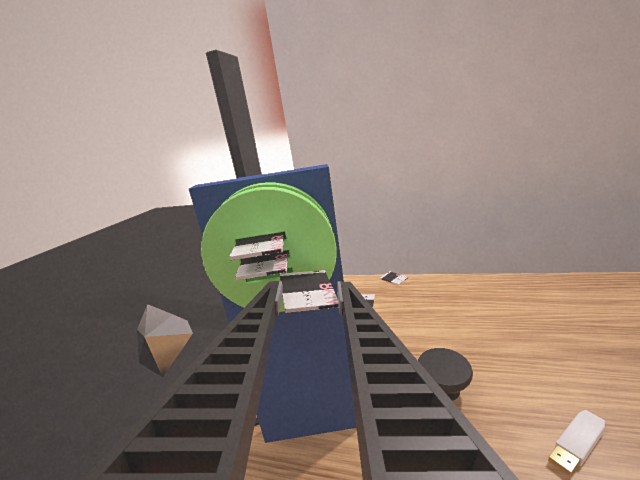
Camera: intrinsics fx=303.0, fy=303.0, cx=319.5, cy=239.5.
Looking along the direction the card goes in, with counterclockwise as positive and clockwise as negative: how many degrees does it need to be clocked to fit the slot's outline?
8°

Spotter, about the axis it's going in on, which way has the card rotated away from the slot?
Clockwise

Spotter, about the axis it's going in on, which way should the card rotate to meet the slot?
Counterclockwise

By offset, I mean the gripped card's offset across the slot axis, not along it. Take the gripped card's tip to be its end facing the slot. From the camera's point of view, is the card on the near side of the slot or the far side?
The near side.

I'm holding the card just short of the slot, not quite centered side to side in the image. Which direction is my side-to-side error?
Rightward.

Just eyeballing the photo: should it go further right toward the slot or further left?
It should go further left.

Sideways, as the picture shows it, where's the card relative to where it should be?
Too far right

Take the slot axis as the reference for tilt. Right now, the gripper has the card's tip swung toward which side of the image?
Left
